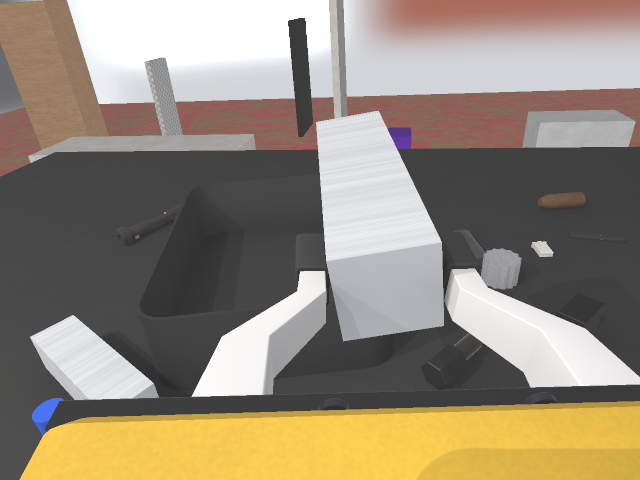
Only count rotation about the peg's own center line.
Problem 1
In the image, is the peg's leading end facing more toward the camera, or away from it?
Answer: away
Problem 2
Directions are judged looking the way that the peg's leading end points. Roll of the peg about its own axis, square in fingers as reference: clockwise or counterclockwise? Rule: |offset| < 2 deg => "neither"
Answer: counterclockwise
